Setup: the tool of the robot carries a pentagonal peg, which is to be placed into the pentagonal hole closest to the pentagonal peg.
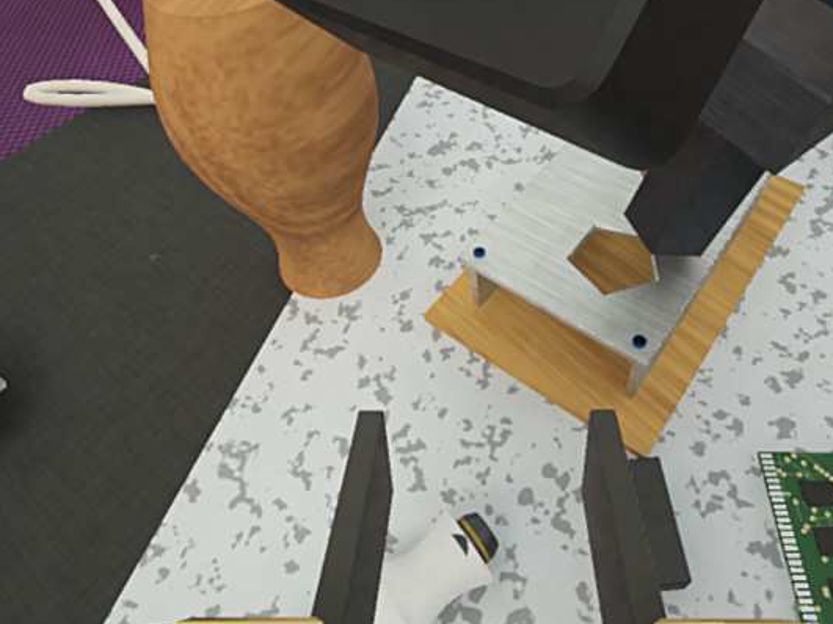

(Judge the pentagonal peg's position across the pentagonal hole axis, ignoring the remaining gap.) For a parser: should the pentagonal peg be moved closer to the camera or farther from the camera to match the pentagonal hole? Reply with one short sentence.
It should be moved closer to the camera.
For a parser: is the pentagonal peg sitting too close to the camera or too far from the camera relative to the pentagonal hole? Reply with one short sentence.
It is too far from the camera.
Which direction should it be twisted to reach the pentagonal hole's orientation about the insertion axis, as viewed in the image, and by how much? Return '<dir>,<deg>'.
counterclockwise,12
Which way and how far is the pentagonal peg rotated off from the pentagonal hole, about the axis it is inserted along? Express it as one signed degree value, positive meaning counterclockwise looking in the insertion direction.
-12°
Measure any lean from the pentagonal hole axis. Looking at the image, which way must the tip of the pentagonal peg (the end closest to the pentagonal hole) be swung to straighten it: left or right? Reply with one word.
right
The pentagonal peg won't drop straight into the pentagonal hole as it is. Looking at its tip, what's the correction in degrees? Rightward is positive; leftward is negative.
+13°
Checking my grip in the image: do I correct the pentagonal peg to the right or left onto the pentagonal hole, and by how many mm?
Left, 14.3 mm
